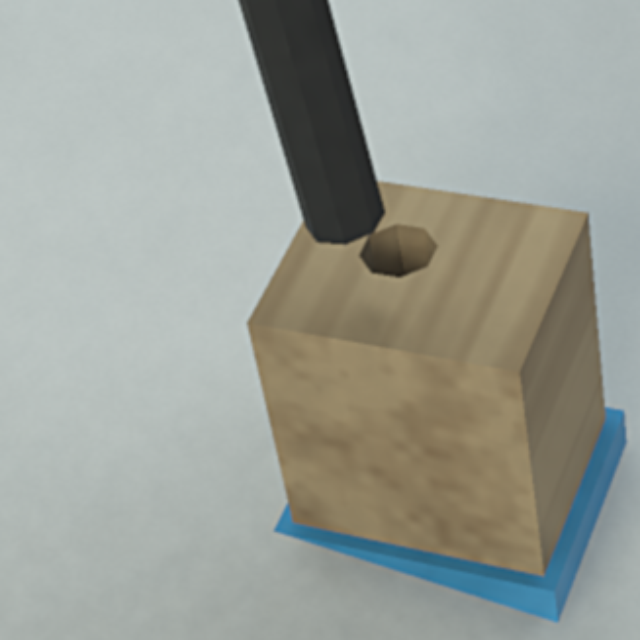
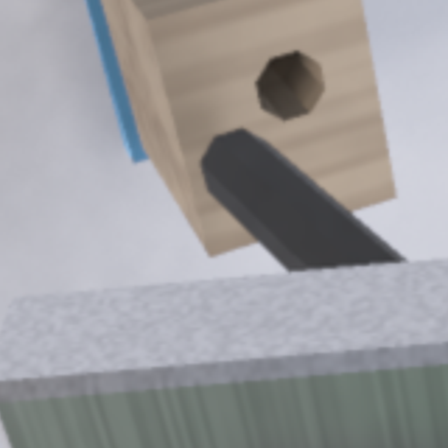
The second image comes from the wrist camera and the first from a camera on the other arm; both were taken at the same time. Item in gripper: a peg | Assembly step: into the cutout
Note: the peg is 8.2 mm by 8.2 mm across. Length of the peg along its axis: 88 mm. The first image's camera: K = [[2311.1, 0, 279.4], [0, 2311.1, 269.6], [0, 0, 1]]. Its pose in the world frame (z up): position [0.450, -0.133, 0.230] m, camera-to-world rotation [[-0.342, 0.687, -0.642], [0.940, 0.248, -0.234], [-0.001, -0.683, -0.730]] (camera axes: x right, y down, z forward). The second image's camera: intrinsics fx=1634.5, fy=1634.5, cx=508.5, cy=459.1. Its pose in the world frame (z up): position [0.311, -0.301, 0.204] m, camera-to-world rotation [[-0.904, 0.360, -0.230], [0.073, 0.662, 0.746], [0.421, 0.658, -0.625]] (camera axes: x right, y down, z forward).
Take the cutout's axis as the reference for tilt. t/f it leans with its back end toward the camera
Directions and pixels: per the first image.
false

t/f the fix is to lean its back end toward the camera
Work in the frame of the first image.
true

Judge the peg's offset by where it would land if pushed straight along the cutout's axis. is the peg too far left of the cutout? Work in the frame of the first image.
yes

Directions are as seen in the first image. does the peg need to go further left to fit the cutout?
no

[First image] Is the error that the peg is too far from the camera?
No

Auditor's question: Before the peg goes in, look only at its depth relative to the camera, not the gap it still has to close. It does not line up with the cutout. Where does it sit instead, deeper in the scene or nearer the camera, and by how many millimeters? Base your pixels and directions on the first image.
Nearer the camera, 10 mm

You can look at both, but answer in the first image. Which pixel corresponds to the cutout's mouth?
(398, 250)

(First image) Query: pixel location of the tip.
(345, 221)

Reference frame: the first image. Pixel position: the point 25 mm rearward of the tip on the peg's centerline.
(291, 28)

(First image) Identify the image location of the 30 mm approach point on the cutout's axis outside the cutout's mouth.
(364, 46)

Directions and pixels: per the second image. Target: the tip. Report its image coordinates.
(236, 165)

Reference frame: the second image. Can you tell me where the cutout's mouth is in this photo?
(290, 86)

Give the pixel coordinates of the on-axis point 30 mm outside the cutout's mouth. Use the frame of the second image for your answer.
(375, 187)

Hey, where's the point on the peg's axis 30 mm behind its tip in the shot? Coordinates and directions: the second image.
(329, 250)

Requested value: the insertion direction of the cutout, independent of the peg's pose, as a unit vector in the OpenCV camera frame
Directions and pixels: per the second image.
[-0.41, -0.54, 0.74]

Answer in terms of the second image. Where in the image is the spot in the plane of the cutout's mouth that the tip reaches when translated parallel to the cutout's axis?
(200, 114)

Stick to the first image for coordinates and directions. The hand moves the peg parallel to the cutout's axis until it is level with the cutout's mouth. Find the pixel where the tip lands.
(363, 320)
